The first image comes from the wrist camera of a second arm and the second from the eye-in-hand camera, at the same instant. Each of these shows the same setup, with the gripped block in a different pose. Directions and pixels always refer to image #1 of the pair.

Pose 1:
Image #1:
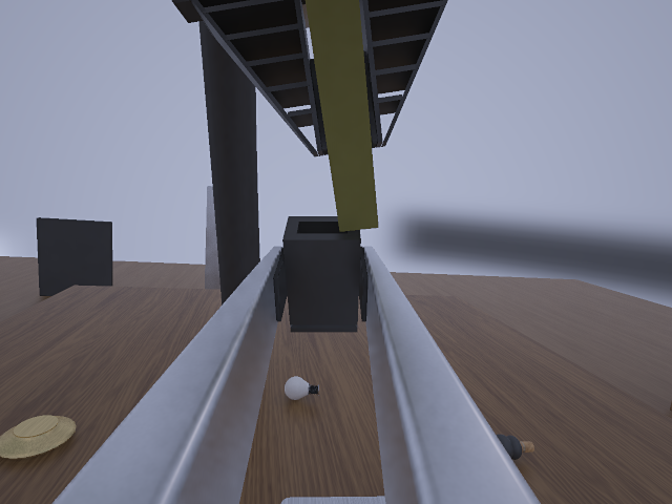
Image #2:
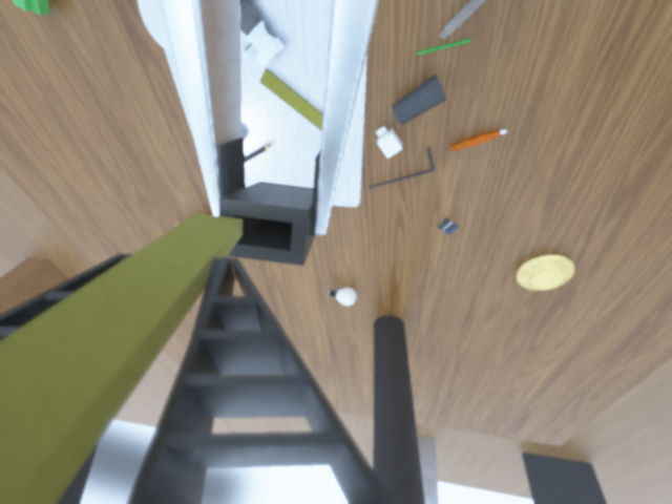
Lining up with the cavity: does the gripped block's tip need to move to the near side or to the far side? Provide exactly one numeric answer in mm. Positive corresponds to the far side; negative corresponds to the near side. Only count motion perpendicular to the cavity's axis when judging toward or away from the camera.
+1.2
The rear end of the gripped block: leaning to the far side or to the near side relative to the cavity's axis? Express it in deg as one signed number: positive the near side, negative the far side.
0
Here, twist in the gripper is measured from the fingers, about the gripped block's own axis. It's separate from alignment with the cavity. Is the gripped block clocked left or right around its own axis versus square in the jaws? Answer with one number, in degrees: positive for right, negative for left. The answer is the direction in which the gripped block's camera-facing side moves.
-5
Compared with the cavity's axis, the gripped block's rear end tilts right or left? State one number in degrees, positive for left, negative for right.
+8
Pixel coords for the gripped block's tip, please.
(359, 226)
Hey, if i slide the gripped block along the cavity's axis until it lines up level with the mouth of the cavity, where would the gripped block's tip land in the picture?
(358, 229)

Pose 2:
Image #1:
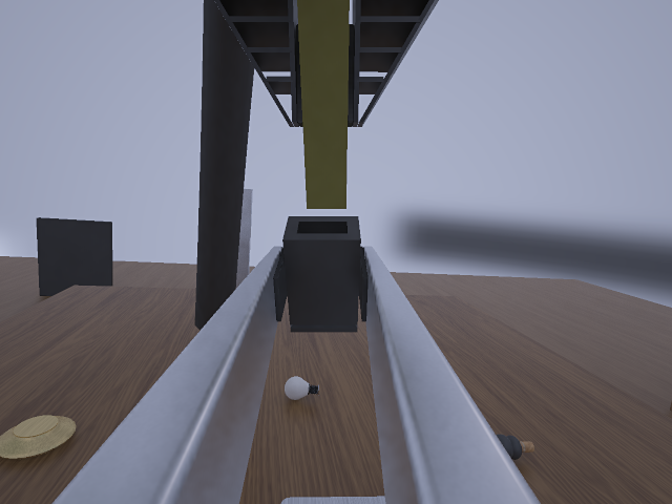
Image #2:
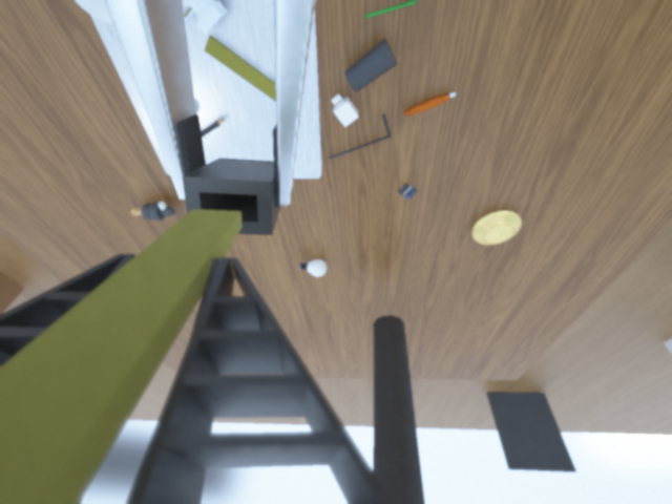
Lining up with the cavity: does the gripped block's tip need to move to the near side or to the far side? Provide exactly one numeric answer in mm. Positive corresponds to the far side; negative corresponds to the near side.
-1.1
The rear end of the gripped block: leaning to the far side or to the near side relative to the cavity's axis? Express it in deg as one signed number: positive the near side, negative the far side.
0
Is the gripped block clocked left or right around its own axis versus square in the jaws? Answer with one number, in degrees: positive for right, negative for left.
0
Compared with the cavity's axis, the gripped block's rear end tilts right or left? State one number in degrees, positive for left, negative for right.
0
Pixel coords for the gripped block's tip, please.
(326, 206)
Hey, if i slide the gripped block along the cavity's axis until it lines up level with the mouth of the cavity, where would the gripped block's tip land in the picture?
(326, 226)

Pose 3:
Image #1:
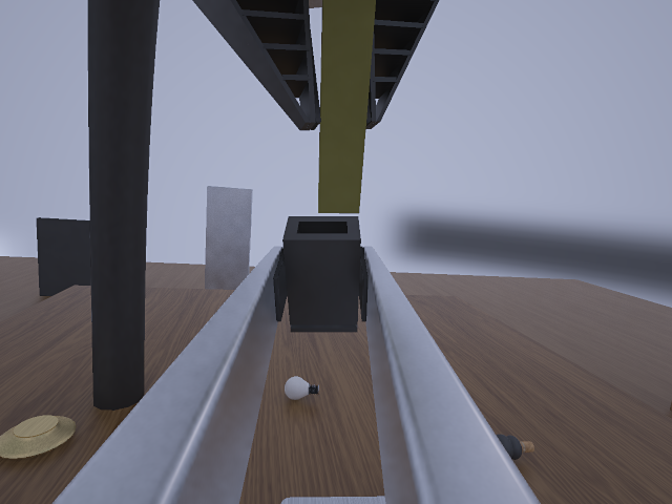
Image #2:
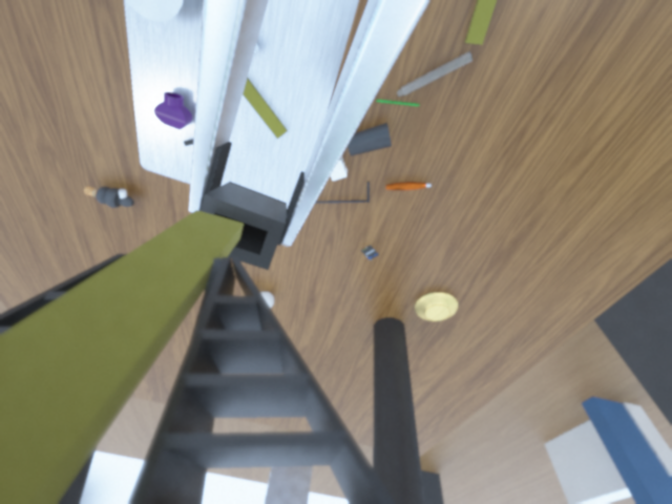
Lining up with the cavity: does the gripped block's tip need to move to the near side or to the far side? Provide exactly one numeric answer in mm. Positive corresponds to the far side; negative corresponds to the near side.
+4.0
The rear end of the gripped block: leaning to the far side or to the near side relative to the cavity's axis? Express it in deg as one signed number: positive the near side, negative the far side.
-3
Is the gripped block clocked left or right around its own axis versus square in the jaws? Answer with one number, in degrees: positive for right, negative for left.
-14
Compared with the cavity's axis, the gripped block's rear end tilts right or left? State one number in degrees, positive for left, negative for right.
-2
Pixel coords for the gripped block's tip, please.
(338, 210)
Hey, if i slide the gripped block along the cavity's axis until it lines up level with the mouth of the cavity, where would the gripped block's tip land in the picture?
(338, 232)

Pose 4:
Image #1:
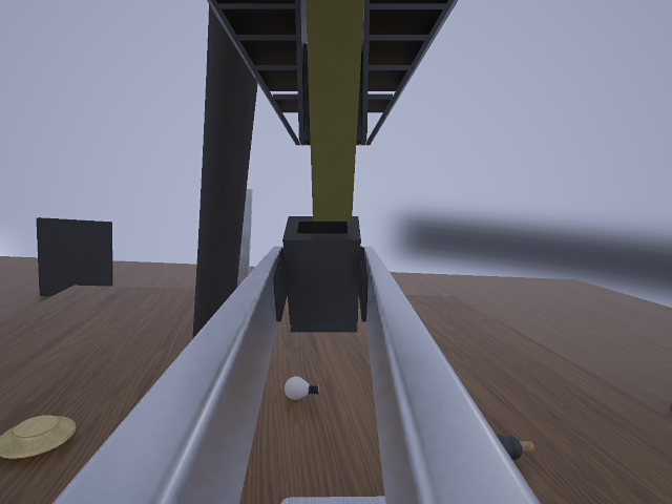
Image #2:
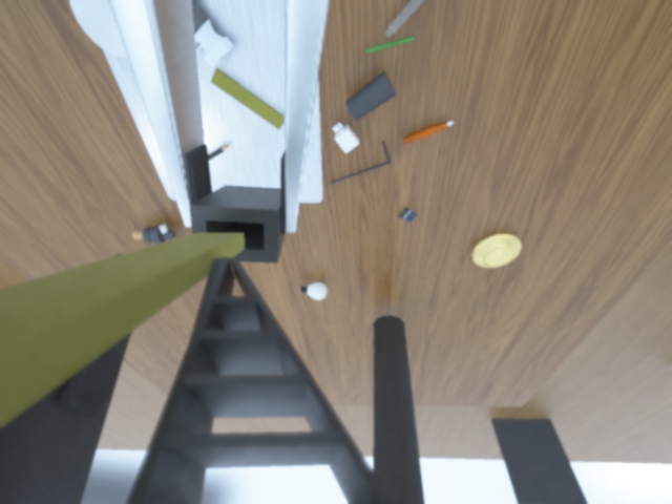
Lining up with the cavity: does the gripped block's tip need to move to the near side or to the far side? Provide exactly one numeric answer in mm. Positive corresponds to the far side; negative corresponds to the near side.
-0.7
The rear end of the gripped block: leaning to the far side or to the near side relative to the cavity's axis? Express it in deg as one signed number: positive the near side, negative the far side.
+11
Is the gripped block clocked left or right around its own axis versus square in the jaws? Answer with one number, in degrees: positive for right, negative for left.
+2
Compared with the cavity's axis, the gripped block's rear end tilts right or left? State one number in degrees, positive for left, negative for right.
-1
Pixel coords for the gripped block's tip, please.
(332, 216)
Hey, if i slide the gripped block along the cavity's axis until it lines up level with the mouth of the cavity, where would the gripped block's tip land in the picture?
(332, 226)

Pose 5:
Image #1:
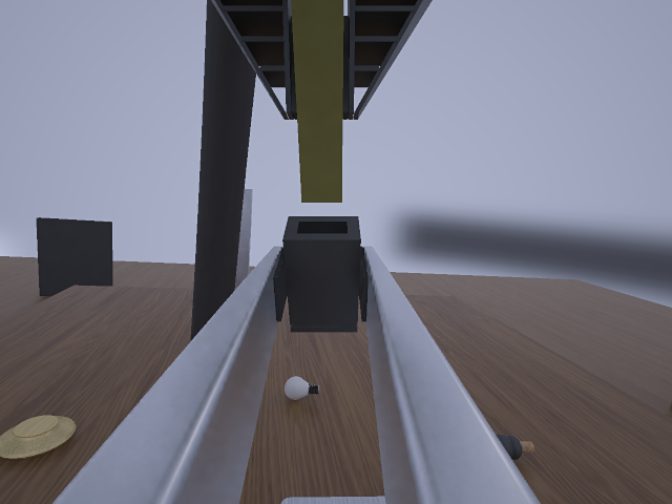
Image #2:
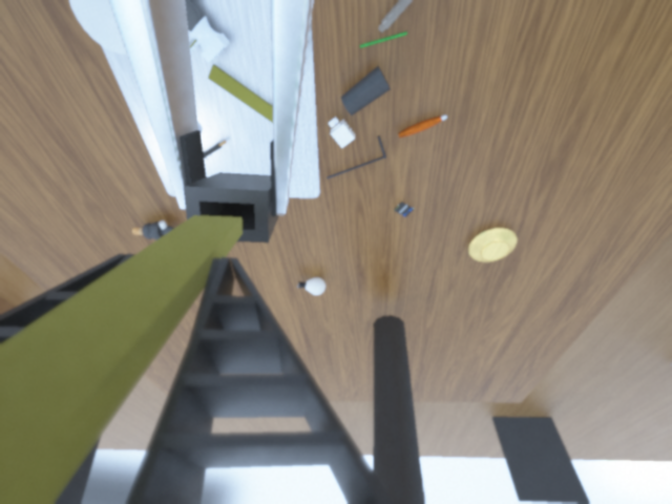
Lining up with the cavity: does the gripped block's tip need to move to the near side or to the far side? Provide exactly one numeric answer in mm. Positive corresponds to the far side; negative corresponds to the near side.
0.0
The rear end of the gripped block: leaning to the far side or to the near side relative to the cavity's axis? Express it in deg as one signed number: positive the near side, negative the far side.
0
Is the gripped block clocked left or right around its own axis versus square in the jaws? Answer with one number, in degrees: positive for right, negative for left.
0
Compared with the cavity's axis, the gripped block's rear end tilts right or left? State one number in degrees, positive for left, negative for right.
0
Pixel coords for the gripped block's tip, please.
(322, 199)
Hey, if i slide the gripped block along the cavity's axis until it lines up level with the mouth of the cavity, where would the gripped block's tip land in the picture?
(322, 227)
